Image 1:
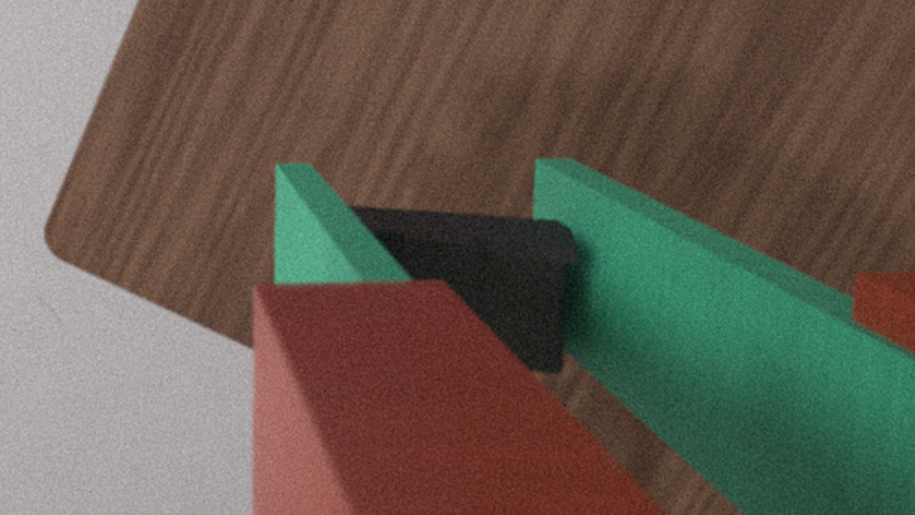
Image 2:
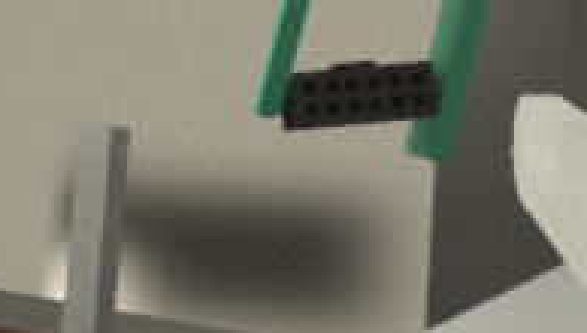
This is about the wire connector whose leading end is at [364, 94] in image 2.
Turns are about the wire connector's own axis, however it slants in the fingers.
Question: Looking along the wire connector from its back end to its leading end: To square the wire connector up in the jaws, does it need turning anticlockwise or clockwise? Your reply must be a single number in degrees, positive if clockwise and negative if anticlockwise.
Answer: -20

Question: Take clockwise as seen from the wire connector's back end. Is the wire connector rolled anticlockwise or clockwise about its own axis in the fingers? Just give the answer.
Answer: Clockwise

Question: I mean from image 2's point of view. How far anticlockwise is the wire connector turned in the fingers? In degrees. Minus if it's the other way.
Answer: +20

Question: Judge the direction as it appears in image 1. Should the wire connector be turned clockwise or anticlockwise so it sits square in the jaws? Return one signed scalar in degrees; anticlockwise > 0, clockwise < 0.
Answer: +20
